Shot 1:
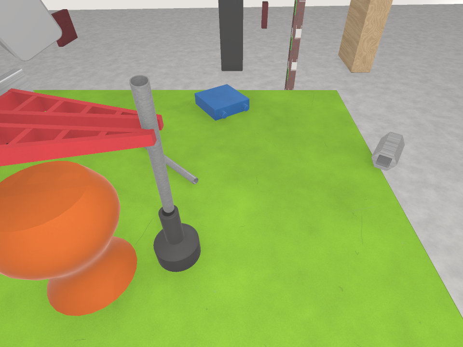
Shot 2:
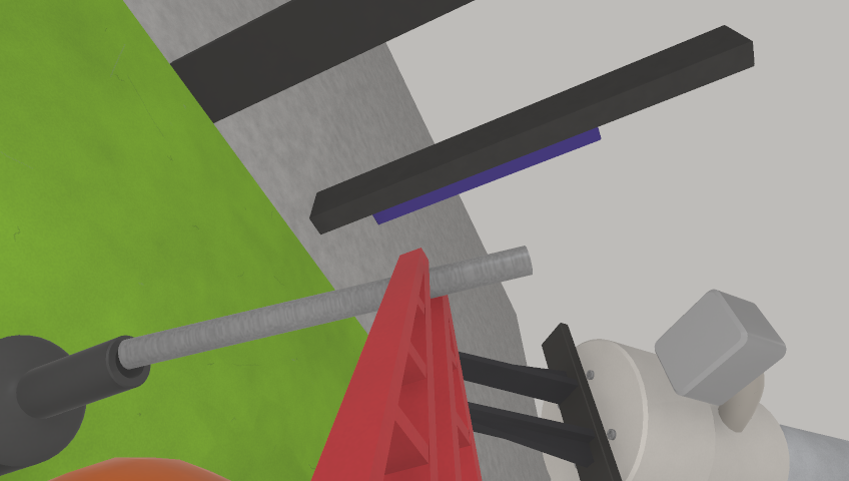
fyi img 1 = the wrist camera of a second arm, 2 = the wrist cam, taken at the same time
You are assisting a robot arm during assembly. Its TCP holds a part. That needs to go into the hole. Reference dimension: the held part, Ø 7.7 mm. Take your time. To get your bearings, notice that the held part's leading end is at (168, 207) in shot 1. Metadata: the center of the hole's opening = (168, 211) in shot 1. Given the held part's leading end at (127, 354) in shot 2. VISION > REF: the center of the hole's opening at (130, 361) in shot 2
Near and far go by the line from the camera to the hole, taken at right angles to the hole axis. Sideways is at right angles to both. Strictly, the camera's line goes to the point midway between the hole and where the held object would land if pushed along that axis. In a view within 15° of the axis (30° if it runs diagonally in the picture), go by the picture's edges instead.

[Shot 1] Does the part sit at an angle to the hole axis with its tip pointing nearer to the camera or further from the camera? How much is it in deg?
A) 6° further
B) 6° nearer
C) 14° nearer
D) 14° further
D
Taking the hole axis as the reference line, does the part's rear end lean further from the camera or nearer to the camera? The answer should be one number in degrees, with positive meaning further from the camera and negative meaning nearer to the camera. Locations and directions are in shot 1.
-14
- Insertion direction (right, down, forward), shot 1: [0.02, 0.75, 0.67]
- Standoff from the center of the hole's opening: 1.1 mm
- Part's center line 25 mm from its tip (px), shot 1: (164, 189)
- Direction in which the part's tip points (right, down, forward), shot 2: [-0.97, 0.23, 0.02]
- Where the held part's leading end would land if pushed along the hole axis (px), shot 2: (124, 355)
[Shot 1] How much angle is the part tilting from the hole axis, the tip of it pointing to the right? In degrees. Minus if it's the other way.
-1
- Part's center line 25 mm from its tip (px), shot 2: (220, 332)
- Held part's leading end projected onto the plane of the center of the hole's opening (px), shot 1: (169, 208)
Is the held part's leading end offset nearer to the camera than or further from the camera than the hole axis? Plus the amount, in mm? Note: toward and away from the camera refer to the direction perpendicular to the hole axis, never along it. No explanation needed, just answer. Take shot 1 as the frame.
2.0 mm further
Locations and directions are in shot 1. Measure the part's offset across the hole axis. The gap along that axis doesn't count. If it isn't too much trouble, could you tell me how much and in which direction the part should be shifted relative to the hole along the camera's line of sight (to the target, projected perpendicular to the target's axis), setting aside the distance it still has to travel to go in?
2.0 mm toward the camera
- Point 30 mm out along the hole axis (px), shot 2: (224, 327)
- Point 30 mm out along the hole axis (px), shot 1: (159, 180)
